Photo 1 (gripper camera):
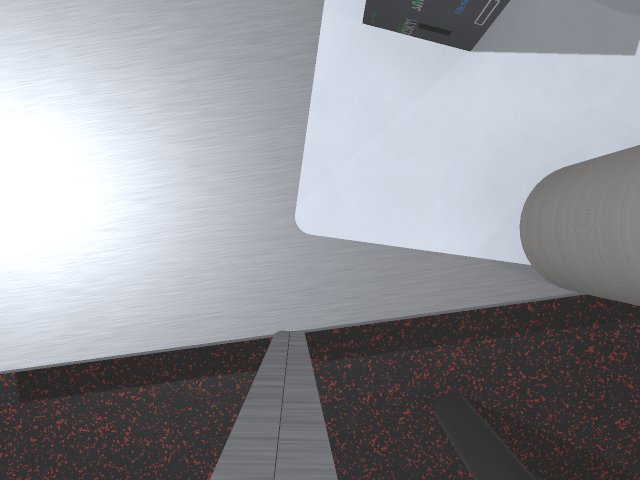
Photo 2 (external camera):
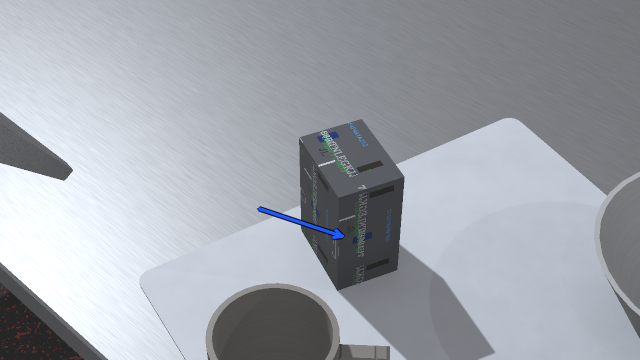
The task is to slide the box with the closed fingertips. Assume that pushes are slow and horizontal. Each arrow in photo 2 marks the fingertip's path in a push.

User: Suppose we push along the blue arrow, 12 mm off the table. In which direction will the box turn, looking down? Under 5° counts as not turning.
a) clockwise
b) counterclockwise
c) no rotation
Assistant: a
